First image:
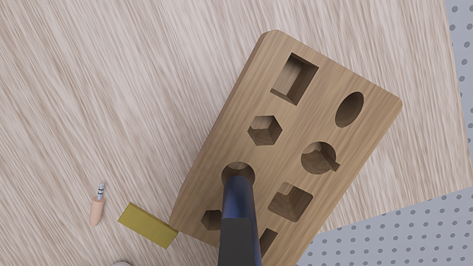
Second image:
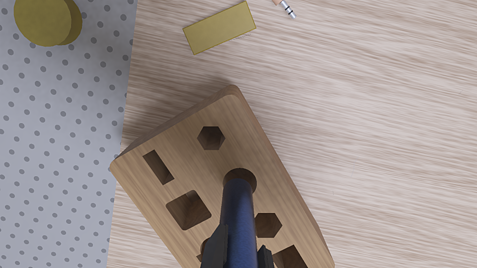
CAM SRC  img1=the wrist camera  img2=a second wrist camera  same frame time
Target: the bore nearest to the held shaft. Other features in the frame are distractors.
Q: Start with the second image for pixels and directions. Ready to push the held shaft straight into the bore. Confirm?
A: Yes. It's lined up and straight, so push it straight in.
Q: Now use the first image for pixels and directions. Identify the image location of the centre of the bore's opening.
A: (238, 177)
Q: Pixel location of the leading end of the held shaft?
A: (238, 189)
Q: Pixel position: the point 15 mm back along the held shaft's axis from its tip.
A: (238, 201)
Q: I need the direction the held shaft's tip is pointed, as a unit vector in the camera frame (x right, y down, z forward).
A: [-0.01, -0.28, 0.96]
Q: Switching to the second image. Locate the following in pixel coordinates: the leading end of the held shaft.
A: (237, 191)
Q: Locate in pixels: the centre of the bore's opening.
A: (239, 183)
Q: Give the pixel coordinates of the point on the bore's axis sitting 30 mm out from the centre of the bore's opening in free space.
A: (239, 208)
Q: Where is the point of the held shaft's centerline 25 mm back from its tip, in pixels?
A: (237, 214)
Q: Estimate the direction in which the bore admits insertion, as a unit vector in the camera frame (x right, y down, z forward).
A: [0.00, -0.28, 0.96]
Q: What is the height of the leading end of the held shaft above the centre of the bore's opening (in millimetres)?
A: 13.0
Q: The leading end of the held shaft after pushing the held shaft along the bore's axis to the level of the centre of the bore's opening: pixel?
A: (237, 182)
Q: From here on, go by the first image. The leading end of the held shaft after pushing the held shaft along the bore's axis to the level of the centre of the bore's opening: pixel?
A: (237, 179)
